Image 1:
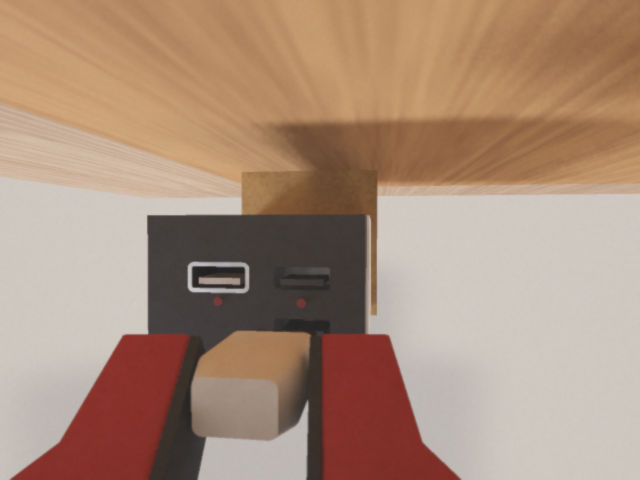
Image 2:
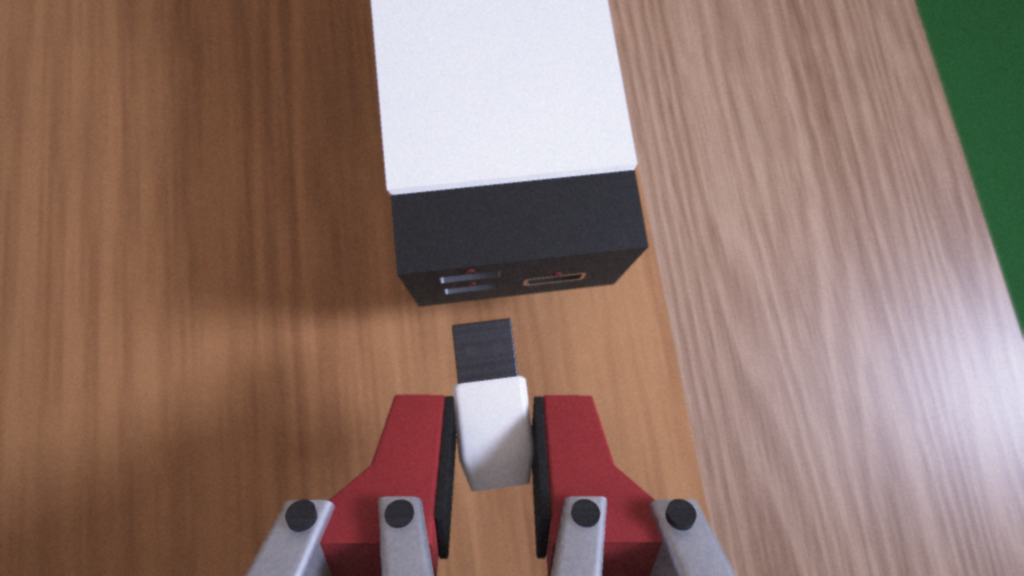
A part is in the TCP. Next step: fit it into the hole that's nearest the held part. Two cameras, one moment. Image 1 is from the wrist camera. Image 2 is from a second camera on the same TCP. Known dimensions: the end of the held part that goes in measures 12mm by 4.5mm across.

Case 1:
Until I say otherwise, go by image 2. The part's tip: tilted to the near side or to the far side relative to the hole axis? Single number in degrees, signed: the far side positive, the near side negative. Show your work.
If it were straight, the part would be seen about 81° from end-on
It's seen about 80° from end-on
Its back end leans 81 - 80 = 1° to the near side, so its tip points to the far side
Answer: +1
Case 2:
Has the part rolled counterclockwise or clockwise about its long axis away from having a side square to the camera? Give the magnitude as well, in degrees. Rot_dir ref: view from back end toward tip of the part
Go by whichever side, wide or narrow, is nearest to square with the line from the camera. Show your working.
Across its tip, its midline runs from (452, 326) to (510, 319)
Square to the camera, that would run from (452, 326) to (510, 319)
So it's rolled about 0°
Answer: 0°
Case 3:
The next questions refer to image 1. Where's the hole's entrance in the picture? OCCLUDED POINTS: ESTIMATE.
(301, 330)
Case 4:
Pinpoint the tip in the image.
(287, 341)
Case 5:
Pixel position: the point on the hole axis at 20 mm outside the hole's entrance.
(281, 356)
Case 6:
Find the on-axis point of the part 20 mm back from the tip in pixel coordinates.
(260, 375)
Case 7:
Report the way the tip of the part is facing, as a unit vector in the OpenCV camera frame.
[0.13, -0.03, 0.99]
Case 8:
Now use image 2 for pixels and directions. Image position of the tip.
(481, 323)
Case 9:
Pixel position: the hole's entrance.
(470, 277)
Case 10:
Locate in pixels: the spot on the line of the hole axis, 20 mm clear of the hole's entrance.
(481, 373)
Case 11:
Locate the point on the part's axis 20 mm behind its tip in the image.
(493, 422)
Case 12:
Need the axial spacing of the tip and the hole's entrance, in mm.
9.9
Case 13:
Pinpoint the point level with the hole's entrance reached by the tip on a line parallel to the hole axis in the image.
(476, 276)
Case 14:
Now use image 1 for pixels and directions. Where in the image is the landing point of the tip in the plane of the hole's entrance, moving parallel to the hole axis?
(296, 330)
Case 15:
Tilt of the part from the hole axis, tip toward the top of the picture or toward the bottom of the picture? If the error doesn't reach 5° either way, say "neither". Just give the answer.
neither
